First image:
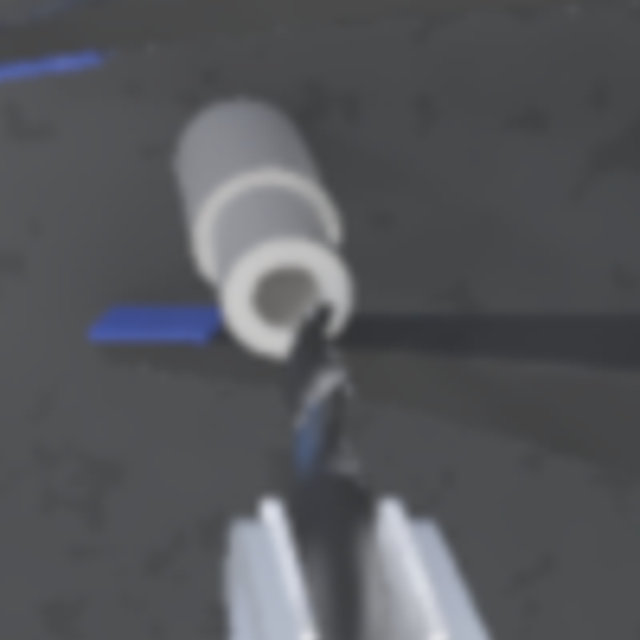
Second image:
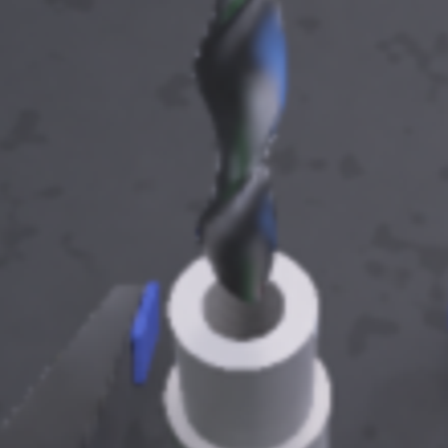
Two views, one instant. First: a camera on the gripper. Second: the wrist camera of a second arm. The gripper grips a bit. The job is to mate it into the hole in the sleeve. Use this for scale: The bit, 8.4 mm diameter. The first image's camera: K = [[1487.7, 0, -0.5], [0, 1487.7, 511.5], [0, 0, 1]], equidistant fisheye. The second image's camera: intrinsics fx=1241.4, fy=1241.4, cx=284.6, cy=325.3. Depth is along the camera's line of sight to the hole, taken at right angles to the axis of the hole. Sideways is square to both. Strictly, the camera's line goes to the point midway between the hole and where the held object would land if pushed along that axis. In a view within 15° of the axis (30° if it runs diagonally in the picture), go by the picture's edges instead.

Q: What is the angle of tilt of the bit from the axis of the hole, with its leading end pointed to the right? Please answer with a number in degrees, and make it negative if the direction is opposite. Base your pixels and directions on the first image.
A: 5
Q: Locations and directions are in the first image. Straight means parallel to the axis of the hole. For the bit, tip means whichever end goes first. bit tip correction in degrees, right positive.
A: -5
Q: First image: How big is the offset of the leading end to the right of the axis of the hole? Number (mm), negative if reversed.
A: 2.0
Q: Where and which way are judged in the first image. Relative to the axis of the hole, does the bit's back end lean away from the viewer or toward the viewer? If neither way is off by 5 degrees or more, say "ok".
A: ok
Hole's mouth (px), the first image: x=287, y=297
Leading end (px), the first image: x=312, y=325
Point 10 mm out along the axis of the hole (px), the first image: x=298, y=332
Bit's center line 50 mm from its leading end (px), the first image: x=337, y=552
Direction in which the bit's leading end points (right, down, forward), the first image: [0.13, -0.54, 0.83]
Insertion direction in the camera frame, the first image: [0.03, -0.55, 0.83]
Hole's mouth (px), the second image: x=243, y=306
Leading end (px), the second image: x=235, y=276
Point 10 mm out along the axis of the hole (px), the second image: x=240, y=252
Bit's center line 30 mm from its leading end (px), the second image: x=240, y=48
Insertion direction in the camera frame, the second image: [0.00, 0.55, 0.84]
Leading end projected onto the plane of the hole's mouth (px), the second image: x=237, y=320
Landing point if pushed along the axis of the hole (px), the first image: x=302, y=296
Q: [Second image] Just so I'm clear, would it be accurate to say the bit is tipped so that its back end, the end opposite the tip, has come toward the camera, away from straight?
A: No
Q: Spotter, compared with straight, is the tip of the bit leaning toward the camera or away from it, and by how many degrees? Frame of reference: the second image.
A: Toward the camera, 5°
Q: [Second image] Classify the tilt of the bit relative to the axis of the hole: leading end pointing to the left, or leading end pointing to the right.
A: Left
